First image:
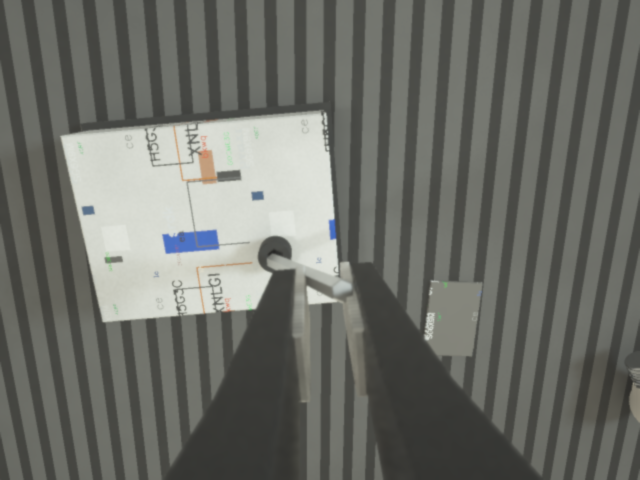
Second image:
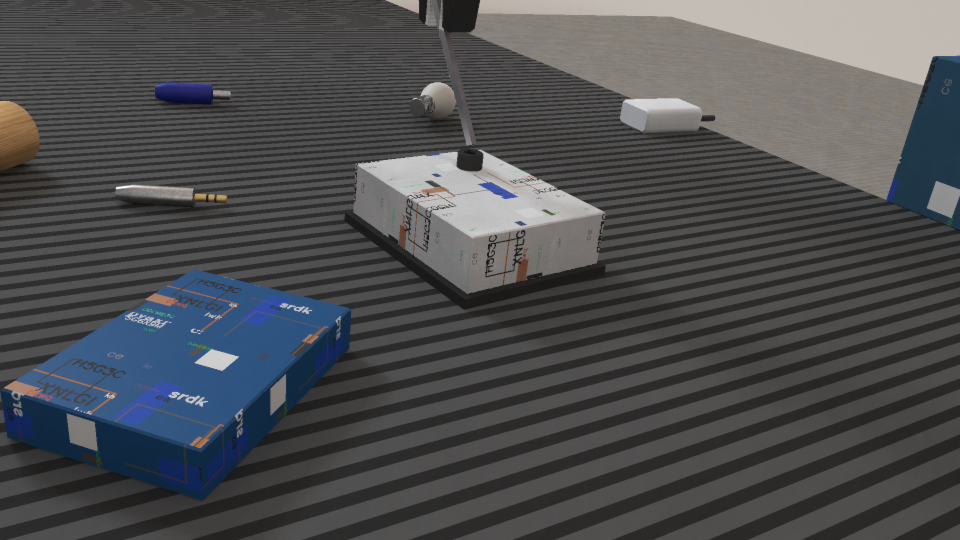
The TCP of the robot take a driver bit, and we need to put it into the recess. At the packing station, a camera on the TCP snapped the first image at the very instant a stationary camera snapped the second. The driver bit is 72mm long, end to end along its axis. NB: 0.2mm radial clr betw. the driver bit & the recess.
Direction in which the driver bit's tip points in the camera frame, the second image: [0.23, 0.92, 0.33]
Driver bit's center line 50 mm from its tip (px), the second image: (443, 29)
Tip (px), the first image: (273, 260)
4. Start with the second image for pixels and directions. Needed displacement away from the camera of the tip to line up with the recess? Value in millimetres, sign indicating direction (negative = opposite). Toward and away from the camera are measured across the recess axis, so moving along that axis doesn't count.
0
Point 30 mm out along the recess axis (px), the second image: (477, 84)
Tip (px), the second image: (471, 144)
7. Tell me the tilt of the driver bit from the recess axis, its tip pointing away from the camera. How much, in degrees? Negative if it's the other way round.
-5
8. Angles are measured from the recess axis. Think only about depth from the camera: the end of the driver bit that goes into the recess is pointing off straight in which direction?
Toward the camera
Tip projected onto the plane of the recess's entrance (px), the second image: (470, 152)
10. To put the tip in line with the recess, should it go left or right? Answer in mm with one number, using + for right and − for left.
0
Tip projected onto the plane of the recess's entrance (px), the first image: (274, 257)
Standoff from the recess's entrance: 4 mm
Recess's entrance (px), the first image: (274, 257)
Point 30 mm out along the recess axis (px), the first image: (267, 292)
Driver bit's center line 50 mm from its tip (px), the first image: (312, 278)
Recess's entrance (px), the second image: (470, 152)
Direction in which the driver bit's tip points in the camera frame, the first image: [-0.27, -0.04, 0.96]
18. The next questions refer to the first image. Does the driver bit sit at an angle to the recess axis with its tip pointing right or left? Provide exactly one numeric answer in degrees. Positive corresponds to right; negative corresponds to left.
-11
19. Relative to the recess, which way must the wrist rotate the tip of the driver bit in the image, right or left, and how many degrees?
Right, 11 degrees
